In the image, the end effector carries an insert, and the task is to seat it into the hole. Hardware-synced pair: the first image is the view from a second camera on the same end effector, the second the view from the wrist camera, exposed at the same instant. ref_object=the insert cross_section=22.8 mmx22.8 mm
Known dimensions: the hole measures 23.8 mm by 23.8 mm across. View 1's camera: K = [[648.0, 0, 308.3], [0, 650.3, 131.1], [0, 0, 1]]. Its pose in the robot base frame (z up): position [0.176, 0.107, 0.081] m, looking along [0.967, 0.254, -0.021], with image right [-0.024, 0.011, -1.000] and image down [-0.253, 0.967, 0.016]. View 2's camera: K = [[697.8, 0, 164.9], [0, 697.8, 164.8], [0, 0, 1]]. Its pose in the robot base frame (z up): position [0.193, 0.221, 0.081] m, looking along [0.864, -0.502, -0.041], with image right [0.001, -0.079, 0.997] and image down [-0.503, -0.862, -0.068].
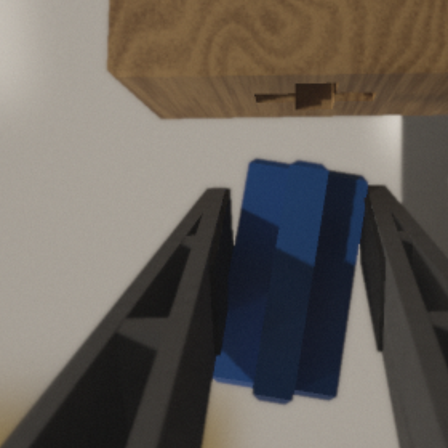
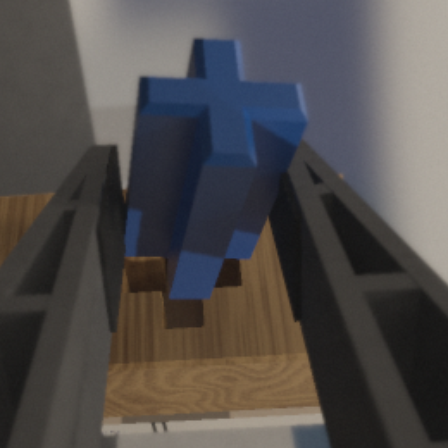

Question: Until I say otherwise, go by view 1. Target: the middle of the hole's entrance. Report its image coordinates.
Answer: (315, 97)

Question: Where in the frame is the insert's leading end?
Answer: (309, 167)

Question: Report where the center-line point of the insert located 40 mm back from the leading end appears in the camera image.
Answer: (274, 383)

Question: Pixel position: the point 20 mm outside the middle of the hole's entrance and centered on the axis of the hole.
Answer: (317, 198)

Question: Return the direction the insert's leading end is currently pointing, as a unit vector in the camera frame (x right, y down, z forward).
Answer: [0.16, -0.97, 0.16]

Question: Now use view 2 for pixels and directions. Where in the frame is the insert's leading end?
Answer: (185, 243)

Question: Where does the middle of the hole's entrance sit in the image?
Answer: (180, 271)

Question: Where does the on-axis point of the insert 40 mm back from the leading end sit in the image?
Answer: (223, 97)

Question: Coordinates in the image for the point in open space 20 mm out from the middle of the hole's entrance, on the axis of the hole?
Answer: (174, 219)

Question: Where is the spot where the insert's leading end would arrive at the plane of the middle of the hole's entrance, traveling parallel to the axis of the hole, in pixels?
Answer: (188, 278)

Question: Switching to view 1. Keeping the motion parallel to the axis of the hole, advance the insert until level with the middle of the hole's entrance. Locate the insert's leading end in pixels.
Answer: (307, 95)

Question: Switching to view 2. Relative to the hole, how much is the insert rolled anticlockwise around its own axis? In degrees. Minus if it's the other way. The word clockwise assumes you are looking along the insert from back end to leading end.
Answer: 0

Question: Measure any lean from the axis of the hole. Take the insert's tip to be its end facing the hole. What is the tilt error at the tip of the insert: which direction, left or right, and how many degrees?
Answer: Left, 10°

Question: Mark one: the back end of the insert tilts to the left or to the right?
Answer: right

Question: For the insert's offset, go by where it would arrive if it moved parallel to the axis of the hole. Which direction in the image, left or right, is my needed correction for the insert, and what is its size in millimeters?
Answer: Left, 1.4 mm

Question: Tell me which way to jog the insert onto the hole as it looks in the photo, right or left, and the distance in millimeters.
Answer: Left, 1.4 millimeters

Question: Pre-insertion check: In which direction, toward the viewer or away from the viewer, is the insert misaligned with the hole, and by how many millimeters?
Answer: Toward the viewer, 1.7 mm
